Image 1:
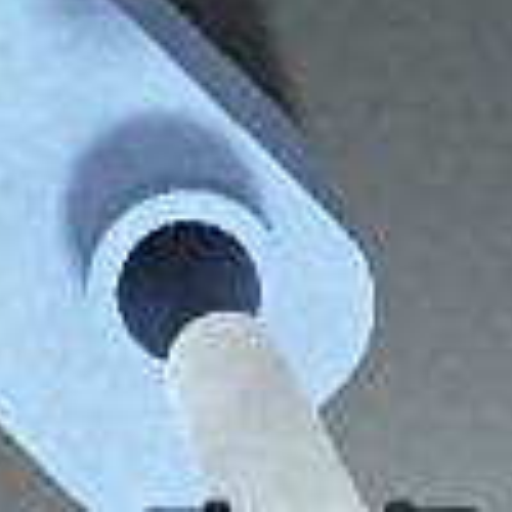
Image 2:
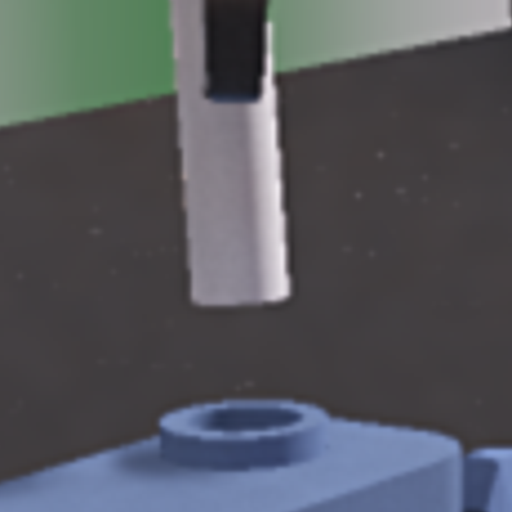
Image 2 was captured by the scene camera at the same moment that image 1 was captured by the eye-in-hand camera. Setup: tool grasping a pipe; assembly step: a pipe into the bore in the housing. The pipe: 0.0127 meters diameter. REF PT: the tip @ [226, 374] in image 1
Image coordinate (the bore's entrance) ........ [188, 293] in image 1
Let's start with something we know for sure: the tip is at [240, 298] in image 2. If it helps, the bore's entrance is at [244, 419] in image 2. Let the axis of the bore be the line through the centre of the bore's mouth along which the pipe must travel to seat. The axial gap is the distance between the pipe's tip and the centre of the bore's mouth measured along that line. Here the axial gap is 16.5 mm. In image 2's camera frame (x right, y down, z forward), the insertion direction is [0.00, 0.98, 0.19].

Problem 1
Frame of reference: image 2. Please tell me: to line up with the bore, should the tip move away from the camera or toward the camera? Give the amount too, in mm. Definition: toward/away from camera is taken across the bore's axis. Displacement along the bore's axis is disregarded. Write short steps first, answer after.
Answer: Image 2: tip at [240, 298], bore at [244, 419]
Image 1: tip at [226, 374], bore at [188, 293]
Let g be the gap along the axis, d the offset away from image 2's camera, and s the offset to the right in image 2
s ≈ 0.0 mm
In image 2 it looks 16.4 mm out along the axis: 0.98 g + 0.22 d = 16.4
In image 1 it looks 1.3 mm across the axis (right is positive): 0.93 d - 0.36 s = 1.3
Solving: g = 16.4 mm, d = 1.4 mm
=> Toward, 1.4 mm

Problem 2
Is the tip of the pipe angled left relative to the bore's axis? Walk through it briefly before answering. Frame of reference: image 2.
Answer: Tip at [240, 298]
20 mm back along its center line: [229, 151]
If it were straight, that would be at [234, 151]
The difference has a component of 5.4 px left
At about 7.52 px/mm, that's 5.4 / 7.52 = 0.7 mm
Its back end leans asin(0.7 / 20) = 2° that way, so its tip points right
=> No
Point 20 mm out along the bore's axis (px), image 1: [218, 392]
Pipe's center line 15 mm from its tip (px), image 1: [262, 455]
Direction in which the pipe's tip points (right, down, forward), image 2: [0.04, 0.99, 0.14]
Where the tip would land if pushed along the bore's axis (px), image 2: [244, 416]
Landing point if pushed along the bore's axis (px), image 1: [201, 294]

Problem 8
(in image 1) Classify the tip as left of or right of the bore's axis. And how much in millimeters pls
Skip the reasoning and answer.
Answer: Right, 1.3 mm

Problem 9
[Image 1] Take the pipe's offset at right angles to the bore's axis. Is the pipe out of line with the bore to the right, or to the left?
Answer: right
